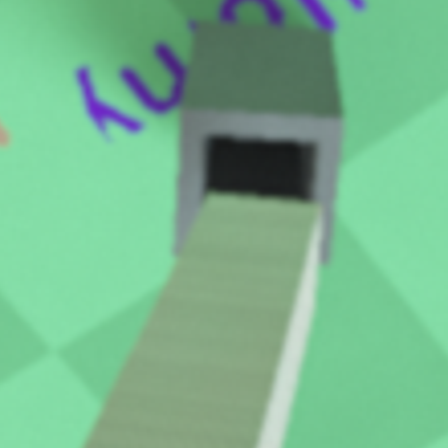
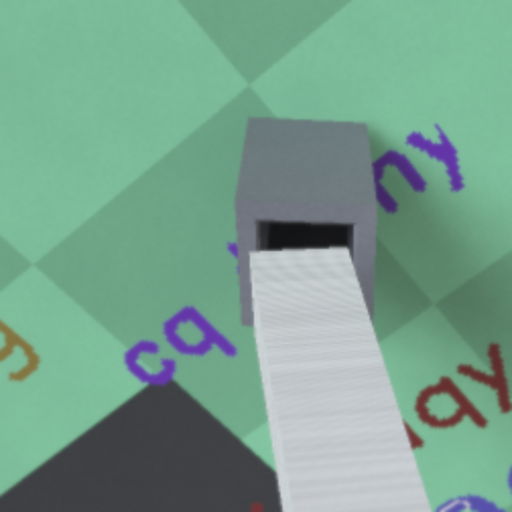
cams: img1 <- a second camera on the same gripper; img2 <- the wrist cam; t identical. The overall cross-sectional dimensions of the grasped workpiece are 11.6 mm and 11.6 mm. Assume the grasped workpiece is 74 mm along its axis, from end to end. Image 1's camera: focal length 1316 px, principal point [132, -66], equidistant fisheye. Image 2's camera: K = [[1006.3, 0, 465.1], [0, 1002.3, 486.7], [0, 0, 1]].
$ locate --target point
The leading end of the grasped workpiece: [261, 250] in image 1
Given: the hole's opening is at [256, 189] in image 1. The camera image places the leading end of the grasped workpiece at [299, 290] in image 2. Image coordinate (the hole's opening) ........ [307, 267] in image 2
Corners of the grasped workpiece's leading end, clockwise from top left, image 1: [209, 192], [321, 203], [313, 305], [203, 294]
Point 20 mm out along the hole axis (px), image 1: [254, 273]
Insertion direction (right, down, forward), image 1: [0.10, -0.23, 0.97]
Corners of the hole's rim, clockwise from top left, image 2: [258, 222], [354, 225], [352, 309], [262, 307]
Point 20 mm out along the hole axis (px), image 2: [306, 342]
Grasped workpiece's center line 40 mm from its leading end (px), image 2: [349, 505]
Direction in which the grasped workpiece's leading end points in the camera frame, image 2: [-0.24, -0.65, 0.72]
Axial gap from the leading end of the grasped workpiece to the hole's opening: 10.8 mm
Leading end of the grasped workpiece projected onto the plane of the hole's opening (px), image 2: [300, 253]
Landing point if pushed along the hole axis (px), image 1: [262, 206]

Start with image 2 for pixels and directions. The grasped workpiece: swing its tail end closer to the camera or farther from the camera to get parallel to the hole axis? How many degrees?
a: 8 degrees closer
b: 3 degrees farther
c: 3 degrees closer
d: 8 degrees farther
c

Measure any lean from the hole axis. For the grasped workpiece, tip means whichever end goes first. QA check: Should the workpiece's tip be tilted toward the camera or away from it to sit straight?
The tip should be tilted 3° away from the camera.

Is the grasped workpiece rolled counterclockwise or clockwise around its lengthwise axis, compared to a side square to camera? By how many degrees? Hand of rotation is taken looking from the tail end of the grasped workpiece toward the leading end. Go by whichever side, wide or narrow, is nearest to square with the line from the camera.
Clockwise, 10 degrees

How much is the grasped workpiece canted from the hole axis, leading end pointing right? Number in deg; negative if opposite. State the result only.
-7

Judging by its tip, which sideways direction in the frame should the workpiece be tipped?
Right

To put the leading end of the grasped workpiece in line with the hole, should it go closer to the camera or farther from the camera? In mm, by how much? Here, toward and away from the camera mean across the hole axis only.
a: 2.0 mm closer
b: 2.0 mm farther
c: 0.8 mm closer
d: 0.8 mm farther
b

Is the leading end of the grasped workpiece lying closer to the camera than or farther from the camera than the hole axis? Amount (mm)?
Closer, 2.0 mm
